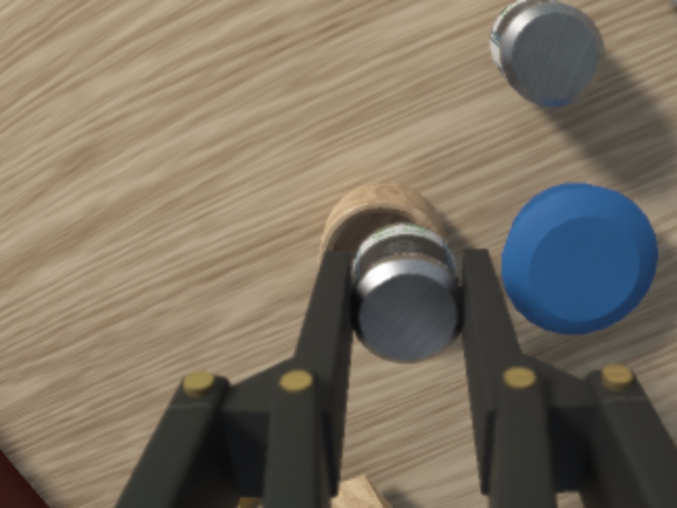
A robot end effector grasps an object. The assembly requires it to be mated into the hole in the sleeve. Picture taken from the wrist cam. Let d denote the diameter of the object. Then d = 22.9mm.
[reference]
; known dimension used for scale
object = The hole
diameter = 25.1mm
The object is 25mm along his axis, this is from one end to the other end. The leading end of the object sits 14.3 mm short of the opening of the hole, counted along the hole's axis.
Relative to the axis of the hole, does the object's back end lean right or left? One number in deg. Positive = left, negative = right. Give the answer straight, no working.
-2
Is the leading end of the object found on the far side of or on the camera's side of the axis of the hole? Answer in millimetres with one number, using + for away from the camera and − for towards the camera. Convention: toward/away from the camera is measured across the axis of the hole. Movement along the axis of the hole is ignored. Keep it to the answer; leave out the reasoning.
-5.4
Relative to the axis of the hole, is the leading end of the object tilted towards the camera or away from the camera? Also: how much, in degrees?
away, 2 degrees
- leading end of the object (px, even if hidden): (403, 267)
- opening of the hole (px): (383, 262)
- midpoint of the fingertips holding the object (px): (406, 289)
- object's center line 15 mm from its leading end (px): (406, 295)
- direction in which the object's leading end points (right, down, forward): [-0.03, -0.41, 0.91]
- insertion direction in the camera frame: [0.00, -0.44, 0.90]
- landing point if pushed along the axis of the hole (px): (403, 242)
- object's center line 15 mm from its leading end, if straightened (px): (404, 297)
